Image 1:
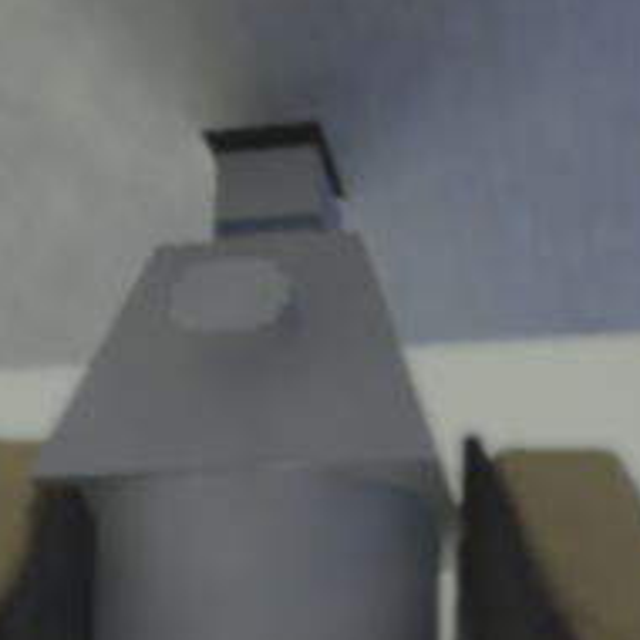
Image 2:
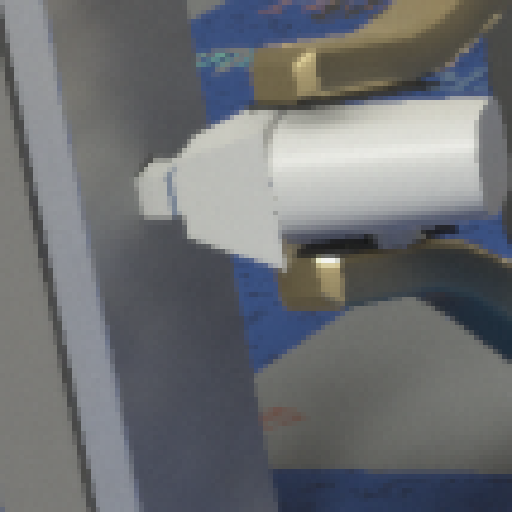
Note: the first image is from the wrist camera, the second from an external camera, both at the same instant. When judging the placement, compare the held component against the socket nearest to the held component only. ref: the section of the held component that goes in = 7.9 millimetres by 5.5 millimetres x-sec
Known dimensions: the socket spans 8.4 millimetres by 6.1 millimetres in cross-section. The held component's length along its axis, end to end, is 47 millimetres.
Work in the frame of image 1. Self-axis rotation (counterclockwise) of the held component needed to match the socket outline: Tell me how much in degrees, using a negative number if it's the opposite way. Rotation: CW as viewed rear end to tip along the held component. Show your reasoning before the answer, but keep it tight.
Across its tip, its midline runs from [232, 187] to [330, 178]
Matched to the socket, that would run from [232, 186] to [330, 178]
So it's rolled about 0°
=> 0
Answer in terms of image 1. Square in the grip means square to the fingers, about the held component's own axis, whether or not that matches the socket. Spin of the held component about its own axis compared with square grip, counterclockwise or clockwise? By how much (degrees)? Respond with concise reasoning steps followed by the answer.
Across its tip, its midline runs from [232, 187] to [330, 178]
Square in the fingers, that would run from [231, 182] to [331, 183]
So it's rolled about 12° counterclockwise
=> counterclockwise, 12°
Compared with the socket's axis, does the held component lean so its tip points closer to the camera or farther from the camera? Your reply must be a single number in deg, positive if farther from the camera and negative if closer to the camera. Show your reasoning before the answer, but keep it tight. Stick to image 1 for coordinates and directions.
Tip at [281, 182]
20 mm back along its center line: [276, 533]
If it were straight, that would be at [275, 533]
The difference has a component of 0.2 px closer to the camera
At about 5.03 px/mm, that's 0.2 / 5.03 = 0.0 mm
Its rear end leans asin(0.0 / 20) = 0° that way
=> 0
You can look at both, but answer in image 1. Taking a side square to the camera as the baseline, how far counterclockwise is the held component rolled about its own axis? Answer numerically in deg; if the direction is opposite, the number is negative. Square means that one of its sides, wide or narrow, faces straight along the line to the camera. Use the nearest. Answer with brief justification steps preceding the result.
Across its tip, its midline runs from [232, 187] to [330, 178]
Square to the camera, that would run from [231, 182] to [331, 183]
So it's rolled about 12° counterclockwise
=> +12
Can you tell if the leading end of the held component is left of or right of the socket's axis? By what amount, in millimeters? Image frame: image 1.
right, 0.3 mm
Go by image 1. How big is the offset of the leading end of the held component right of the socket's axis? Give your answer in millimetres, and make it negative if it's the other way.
+0.3
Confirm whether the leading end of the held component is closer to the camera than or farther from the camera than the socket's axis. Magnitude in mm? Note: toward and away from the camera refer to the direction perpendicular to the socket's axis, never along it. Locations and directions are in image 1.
farther, 1.7 mm
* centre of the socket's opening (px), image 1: [275, 165]
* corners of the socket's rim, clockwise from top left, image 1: [203, 132], [317, 122], [342, 196], [238, 204]
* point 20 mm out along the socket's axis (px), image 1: [269, 522]
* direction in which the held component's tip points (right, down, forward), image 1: [0.01, -0.93, 0.38]
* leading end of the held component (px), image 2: [146, 190]
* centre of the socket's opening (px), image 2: [148, 186]
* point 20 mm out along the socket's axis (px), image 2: [295, 172]
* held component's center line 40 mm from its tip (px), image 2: [442, 161]
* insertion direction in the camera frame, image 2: [-0.99, 0.10, 0.11]
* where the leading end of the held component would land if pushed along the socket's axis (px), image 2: [145, 190]
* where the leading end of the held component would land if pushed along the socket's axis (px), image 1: [281, 180]
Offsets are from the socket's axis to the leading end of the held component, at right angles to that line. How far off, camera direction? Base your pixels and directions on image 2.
1.6 mm too close to the camera.
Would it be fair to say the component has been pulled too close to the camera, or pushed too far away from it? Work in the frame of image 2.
pulled
